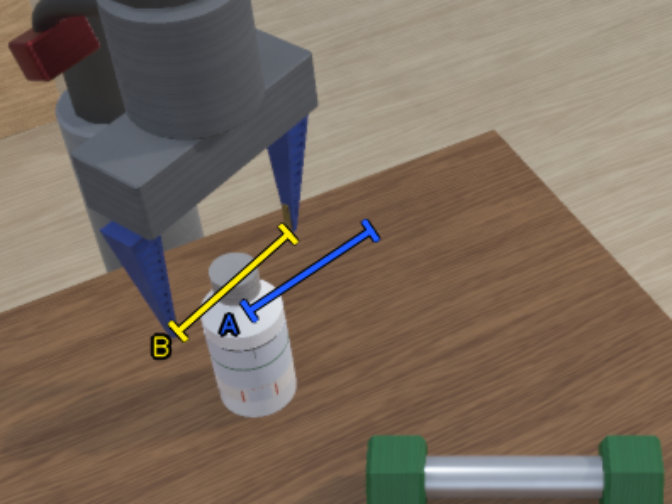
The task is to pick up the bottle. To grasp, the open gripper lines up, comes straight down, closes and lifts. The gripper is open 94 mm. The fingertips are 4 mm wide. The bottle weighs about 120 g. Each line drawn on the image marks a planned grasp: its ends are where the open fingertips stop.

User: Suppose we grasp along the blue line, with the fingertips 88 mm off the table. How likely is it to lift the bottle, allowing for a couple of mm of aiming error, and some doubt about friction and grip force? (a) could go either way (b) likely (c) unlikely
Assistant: c
